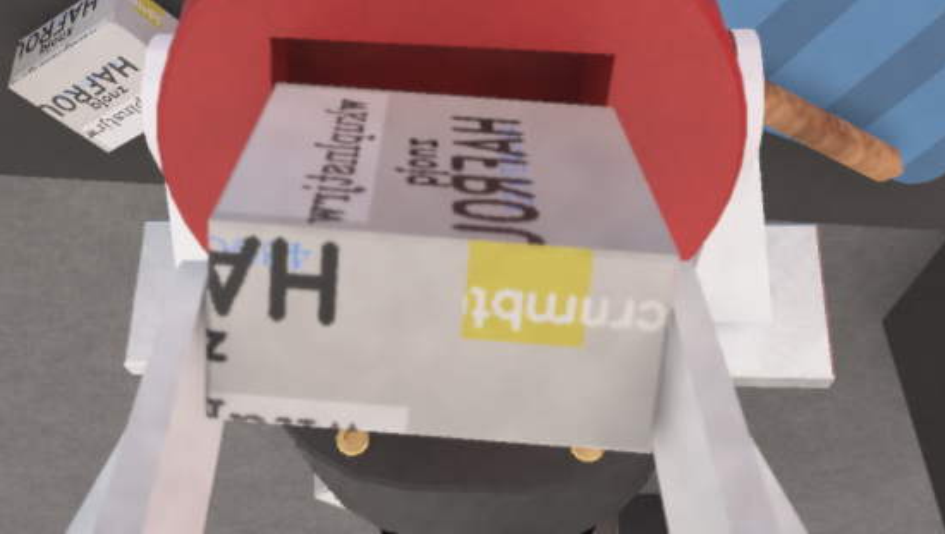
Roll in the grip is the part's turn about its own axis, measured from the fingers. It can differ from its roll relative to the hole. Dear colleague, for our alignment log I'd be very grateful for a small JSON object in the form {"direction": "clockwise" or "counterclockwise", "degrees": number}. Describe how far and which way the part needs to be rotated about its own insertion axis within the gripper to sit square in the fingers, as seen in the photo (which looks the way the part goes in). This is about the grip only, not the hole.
{"direction": "counterclockwise", "degrees": 4}
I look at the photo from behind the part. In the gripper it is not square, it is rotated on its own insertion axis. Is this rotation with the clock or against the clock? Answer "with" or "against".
with
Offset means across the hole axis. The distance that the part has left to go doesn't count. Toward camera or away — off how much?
2 mm away from the camera.
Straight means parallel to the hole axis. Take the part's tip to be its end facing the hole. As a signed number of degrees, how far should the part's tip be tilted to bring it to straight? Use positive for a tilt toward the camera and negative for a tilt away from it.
+19°
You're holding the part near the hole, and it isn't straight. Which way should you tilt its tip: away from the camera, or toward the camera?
toward
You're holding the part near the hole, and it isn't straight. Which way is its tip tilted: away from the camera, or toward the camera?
away
